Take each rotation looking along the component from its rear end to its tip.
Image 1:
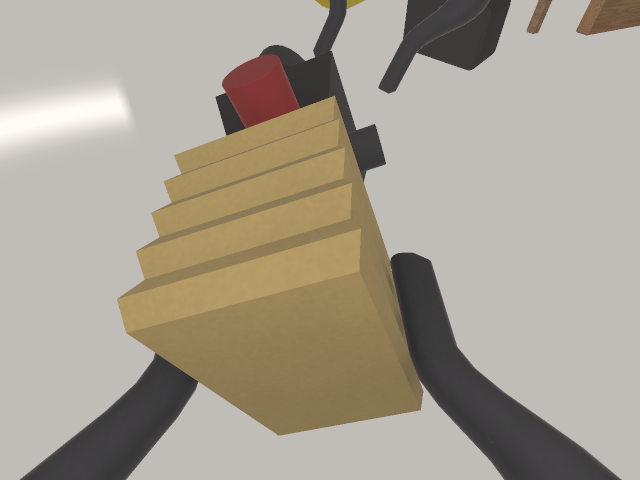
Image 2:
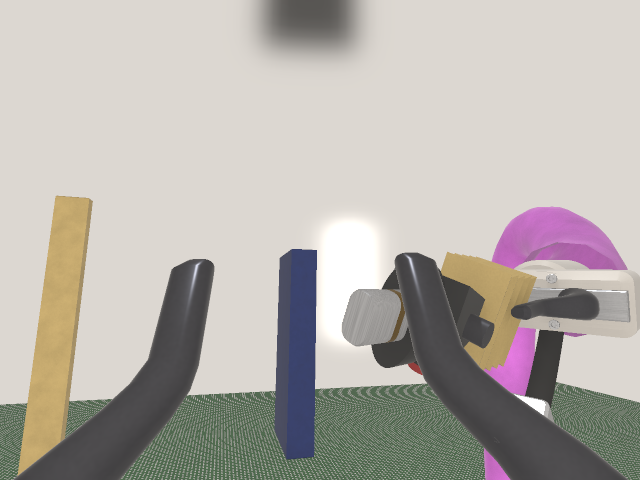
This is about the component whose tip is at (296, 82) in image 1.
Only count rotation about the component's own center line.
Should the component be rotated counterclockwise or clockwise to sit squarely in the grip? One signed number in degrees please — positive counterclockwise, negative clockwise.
-20
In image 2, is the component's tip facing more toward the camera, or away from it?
toward
